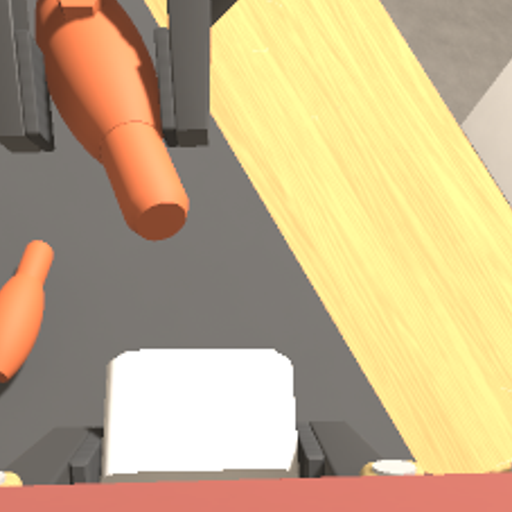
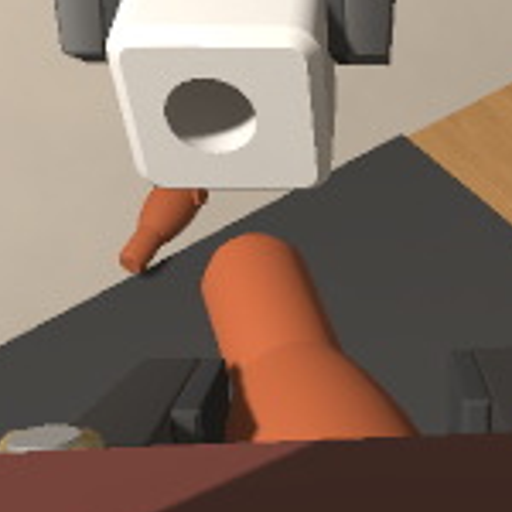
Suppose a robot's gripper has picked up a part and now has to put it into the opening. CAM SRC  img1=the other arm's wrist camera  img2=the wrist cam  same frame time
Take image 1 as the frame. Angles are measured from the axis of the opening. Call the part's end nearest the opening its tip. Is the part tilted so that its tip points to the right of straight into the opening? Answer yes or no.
yes
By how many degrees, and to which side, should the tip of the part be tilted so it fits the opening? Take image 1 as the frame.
19° to the left
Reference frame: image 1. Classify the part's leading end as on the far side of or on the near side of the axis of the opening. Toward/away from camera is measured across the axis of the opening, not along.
Near side
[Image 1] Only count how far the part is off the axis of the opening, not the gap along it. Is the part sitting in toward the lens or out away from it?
in
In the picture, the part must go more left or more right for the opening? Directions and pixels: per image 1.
More right
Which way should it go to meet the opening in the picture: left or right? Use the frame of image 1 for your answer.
Right
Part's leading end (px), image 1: (161, 222)
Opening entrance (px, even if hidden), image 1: (212, 384)
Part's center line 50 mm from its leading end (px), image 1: (84, 37)
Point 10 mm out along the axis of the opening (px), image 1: (211, 330)
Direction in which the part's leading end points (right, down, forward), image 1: [0.37, 0.85, -0.37]
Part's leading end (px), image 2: (250, 264)
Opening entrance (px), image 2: (210, 116)
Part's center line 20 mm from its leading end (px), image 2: (297, 397)
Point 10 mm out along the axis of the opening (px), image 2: (201, 164)
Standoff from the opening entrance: 30.7 mm
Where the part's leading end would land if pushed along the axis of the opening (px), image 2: (272, 101)
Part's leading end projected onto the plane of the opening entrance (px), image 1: (158, 377)
